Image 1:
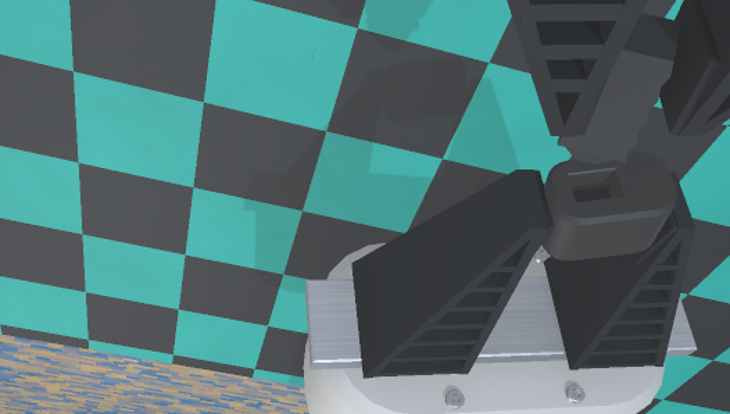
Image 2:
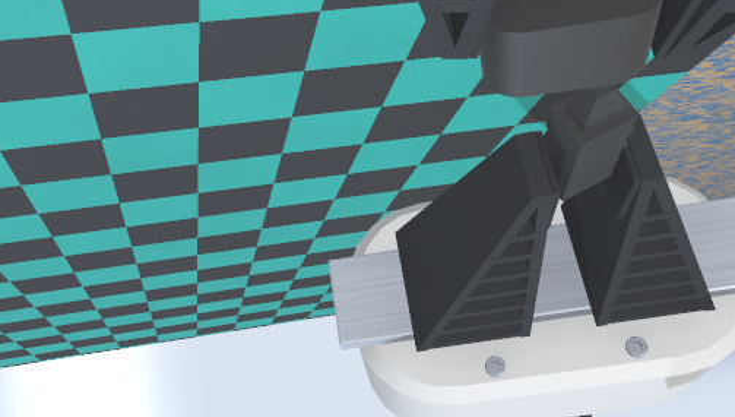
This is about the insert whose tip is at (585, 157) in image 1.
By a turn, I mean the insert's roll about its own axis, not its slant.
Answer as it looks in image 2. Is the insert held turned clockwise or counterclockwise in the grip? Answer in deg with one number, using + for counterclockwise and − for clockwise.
20
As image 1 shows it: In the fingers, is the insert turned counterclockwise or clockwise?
Clockwise
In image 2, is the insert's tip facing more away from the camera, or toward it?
Toward
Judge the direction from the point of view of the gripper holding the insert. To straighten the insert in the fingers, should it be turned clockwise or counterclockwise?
Counterclockwise
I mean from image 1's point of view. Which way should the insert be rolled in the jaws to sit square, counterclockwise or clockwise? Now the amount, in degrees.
Counterclockwise, 20°
